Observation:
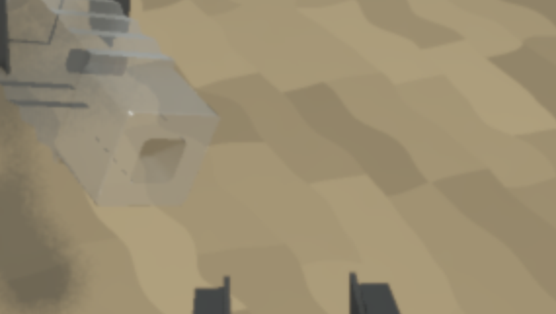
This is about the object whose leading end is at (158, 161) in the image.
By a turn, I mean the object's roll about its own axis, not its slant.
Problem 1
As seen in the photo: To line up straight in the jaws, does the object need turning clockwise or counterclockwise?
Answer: counterclockwise
